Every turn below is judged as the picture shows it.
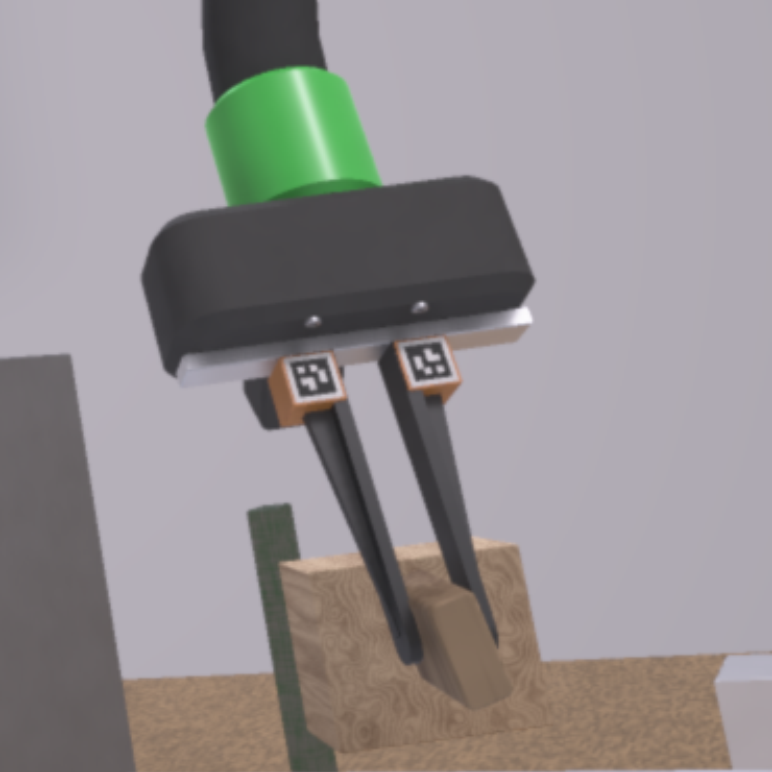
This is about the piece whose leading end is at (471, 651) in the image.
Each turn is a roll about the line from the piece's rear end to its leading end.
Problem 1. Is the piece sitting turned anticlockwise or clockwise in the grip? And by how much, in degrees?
anticlockwise, 15°
